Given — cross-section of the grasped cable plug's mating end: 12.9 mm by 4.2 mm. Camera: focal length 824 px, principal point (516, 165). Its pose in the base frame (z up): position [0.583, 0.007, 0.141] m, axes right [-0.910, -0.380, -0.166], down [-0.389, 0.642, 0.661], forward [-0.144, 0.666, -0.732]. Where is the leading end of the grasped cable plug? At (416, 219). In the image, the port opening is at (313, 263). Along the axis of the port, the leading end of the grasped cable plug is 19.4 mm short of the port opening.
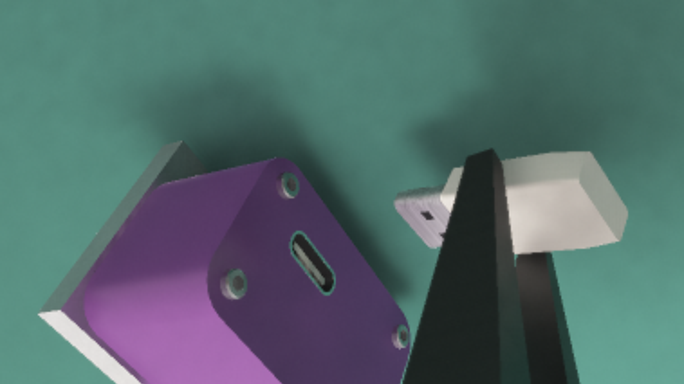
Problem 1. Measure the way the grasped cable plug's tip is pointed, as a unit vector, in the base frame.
[0.62, 0.76, -0.18]
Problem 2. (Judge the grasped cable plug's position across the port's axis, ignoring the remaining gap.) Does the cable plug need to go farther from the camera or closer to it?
Closer to the camera, by 4.4 mm.
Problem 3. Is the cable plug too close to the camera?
No.
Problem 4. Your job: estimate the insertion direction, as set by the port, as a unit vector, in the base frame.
[0.71, 0.71, 0.00]
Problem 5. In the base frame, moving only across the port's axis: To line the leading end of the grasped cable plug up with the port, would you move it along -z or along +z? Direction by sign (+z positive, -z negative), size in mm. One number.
6.3
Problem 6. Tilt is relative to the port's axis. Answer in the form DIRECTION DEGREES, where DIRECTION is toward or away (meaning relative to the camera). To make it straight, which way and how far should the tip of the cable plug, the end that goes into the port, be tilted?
toward 12
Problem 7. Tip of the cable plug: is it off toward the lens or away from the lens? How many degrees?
Away from the lens, 12°
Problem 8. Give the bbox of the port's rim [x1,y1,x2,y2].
[291, 233, 333, 292]
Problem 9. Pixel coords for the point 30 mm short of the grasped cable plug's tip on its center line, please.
(563, 201)
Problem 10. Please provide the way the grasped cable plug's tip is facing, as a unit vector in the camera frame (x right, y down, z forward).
[-0.82, 0.13, 0.56]
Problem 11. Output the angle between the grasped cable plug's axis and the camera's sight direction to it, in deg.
49°
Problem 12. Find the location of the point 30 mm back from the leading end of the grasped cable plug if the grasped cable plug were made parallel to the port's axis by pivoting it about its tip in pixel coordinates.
(578, 191)
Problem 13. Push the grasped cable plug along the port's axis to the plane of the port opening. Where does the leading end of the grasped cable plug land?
(324, 236)
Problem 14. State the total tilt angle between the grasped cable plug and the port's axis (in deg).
12°
